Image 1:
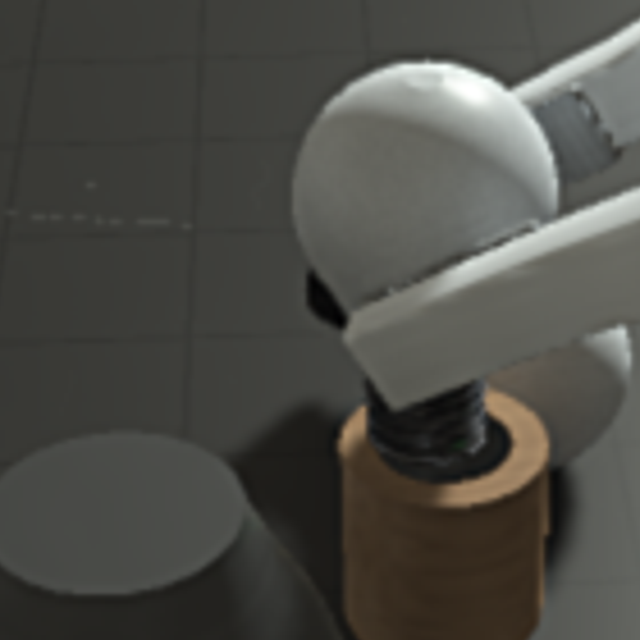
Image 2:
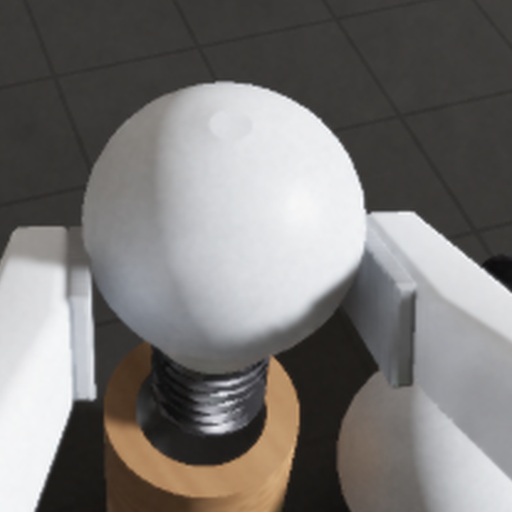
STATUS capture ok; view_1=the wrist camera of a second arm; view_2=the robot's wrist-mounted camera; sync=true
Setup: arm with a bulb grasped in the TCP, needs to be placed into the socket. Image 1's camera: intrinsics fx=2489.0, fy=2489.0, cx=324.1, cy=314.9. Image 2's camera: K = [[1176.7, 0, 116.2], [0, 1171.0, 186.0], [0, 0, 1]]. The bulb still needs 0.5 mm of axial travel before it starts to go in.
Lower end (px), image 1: (425, 432)
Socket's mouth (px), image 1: (444, 442)
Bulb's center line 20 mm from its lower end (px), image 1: (425, 282)
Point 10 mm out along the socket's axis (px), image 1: (444, 369)
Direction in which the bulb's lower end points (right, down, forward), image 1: [0.02, 0.84, 0.55]
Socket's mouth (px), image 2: (201, 407)
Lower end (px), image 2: (207, 388)
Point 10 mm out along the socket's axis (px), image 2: (205, 361)
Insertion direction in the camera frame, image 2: [0.01, 0.67, 0.74]
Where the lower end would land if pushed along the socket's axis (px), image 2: (207, 390)
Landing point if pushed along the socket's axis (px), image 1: (425, 435)
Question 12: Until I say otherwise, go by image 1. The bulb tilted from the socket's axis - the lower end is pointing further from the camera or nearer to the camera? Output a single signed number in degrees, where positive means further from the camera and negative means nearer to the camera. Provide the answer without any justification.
0.0
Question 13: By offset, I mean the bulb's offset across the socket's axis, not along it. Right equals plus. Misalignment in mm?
-2.1 mm
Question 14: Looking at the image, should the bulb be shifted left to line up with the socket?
No
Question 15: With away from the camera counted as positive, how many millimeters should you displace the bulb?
-1.4 mm
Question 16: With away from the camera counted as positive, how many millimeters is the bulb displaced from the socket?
1.4 mm
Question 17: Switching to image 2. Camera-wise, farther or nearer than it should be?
Farther
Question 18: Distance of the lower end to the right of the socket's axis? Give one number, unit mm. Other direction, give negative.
+0.5
